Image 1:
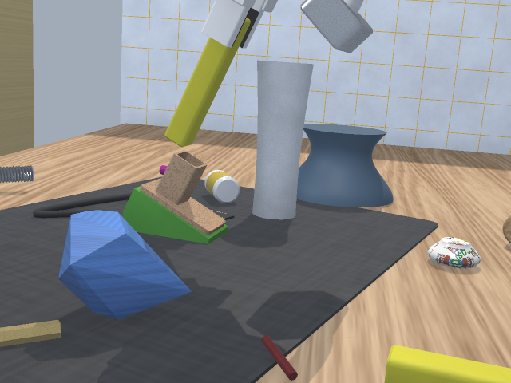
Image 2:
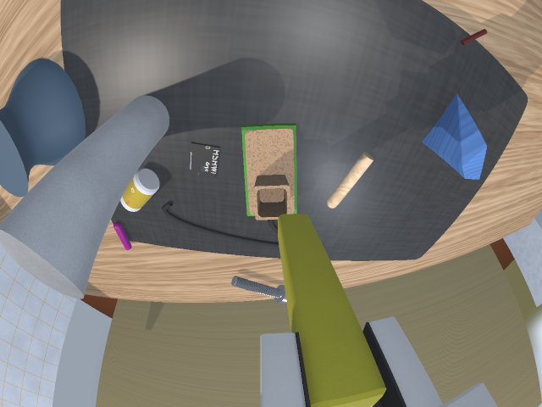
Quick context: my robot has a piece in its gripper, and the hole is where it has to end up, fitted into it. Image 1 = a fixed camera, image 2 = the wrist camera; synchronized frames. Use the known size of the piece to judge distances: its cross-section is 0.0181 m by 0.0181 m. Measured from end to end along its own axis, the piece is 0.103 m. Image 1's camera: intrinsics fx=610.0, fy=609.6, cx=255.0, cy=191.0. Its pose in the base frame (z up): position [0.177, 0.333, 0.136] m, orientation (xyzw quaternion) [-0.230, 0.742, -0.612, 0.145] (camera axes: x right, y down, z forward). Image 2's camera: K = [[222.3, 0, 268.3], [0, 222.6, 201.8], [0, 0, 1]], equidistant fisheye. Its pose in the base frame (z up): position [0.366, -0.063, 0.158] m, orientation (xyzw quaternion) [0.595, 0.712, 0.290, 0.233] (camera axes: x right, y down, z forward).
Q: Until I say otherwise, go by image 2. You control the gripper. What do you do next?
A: Shift the piece 10.2 mm left and 13.3 mm closer to the camera. Then slide it straight in.
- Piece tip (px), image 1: (177, 140)
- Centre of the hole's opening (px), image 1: (191, 159)
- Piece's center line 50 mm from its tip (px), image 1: (205, 81)
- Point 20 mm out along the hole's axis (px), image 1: (202, 137)
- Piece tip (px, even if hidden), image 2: (293, 227)
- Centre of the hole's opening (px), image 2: (272, 203)
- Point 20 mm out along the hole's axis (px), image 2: (272, 214)
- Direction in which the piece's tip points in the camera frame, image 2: [-0.03, -0.32, 0.95]
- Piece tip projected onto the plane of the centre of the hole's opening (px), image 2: (291, 220)
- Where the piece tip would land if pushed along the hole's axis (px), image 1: (171, 152)
